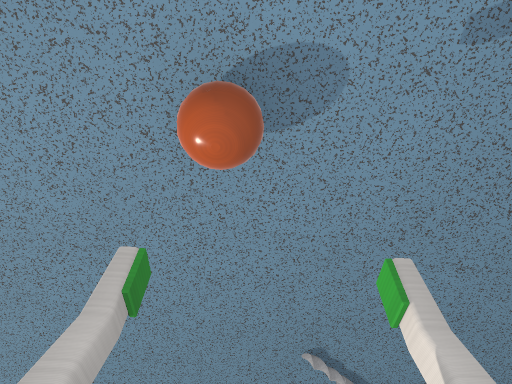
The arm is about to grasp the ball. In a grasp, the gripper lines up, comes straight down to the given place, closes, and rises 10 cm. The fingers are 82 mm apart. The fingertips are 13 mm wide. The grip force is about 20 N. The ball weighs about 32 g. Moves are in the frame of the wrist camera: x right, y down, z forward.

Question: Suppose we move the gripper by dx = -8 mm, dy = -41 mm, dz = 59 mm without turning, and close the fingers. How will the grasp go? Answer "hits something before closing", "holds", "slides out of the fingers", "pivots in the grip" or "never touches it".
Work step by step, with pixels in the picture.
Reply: Open fingertips: (169, 159) and (323, 166)
Their height above the table: 37 mm
Way in: clear.
The fingers overlap it by 8 mm from their tips.
They meet a corner or a slope.
That's too steep for friction to hold.
Answer: slides out of the fingers

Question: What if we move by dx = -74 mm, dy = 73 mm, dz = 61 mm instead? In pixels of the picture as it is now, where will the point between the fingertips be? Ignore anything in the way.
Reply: (123, 377)

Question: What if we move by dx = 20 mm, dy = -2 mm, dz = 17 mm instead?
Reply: (313, 250)

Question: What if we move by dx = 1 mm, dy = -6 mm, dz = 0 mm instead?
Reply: (268, 248)
